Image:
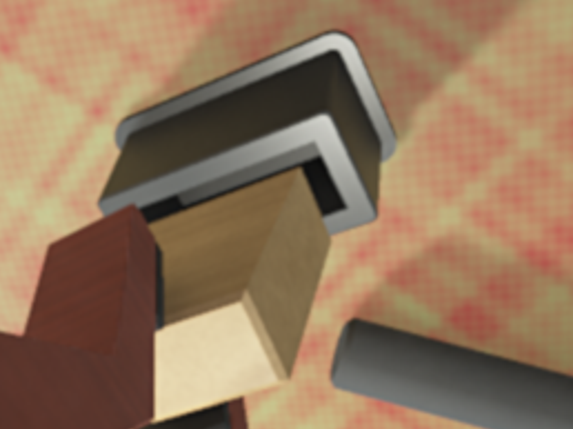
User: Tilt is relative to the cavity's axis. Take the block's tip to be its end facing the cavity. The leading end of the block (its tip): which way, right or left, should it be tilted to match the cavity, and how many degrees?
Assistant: Left, 6°
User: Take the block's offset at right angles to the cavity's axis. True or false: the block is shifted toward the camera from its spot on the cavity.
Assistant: True
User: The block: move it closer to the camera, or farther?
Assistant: Farther
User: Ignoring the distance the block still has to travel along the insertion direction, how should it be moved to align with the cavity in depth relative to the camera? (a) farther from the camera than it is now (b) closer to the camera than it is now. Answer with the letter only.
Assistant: a
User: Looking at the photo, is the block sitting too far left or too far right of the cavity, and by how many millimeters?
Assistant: Too far left, 1.8 mm
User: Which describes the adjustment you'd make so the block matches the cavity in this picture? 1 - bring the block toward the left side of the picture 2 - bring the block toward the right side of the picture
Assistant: 2
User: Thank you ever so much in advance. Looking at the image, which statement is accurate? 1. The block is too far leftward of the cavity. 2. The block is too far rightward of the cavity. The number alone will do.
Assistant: 1
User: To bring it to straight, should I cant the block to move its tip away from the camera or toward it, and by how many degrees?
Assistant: Tip toward the camera, 9°
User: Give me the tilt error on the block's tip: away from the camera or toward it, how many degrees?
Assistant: Away from the camera, 9°
